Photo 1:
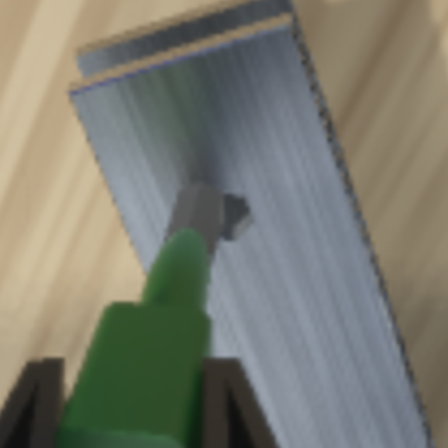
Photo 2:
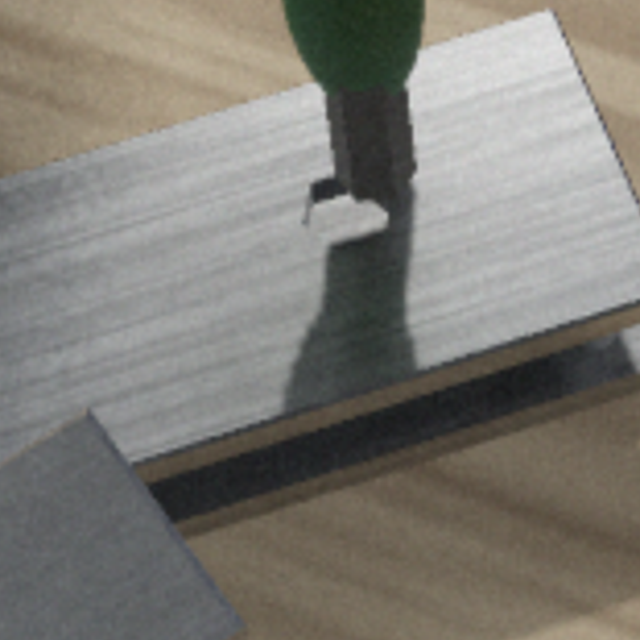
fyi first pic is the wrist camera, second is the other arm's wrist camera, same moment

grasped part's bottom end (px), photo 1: [202, 202]
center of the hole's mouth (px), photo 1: [224, 216]
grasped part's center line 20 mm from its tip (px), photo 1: [177, 290]
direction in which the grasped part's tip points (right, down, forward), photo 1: [0.14, -0.64, 0.75]
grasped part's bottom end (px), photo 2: [376, 175]
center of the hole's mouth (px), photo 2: [347, 209]
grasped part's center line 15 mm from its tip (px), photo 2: [360, 54]
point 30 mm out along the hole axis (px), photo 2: [331, 5]
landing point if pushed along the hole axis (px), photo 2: [376, 178]
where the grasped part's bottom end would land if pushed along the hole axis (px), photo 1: [202, 200]
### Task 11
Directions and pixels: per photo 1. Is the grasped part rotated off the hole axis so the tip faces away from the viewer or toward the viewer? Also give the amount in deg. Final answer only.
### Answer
3 degrees toward
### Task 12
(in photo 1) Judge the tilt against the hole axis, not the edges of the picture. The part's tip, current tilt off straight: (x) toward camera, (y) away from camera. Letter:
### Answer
x
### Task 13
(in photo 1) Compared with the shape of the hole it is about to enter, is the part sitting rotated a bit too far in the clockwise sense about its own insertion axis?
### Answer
Yes
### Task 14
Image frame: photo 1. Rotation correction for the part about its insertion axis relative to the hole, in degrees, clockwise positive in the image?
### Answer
-19
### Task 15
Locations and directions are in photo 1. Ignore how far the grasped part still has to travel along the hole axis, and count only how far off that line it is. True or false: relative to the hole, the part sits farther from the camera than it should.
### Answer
False
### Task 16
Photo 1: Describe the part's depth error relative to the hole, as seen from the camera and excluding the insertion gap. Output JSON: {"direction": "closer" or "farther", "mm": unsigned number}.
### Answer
{"direction": "closer", "mm": 2.4}
